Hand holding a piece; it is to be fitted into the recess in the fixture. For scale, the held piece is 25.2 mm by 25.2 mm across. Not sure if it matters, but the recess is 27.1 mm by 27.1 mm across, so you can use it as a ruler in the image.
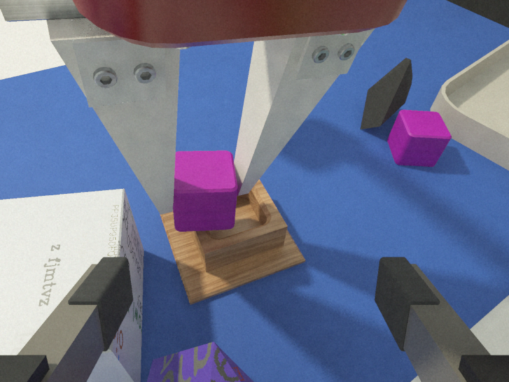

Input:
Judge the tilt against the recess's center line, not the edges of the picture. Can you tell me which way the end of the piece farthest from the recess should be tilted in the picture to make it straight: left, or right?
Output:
Left

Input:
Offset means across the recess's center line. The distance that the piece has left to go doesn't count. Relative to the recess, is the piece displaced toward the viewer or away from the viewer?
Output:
Toward the viewer

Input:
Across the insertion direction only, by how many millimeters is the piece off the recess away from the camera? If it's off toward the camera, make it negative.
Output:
-5 mm

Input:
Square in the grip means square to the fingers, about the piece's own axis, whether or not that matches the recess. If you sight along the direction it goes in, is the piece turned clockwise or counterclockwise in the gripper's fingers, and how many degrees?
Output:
Clockwise, 16.0 degrees

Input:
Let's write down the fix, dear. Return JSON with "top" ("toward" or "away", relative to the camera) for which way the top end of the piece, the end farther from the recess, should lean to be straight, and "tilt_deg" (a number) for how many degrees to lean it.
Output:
{"top": "toward", "tilt_deg": 4.5}

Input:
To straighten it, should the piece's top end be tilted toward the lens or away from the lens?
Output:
Toward the lens, 4.5 degrees.

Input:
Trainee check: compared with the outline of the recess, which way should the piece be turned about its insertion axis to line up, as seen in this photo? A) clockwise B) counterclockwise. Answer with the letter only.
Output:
B

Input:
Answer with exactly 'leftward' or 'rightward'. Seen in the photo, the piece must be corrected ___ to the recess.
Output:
rightward

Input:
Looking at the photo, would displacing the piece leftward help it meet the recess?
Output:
No

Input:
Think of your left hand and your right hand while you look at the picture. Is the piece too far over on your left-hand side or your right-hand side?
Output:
It's too far over on the left-hand side.
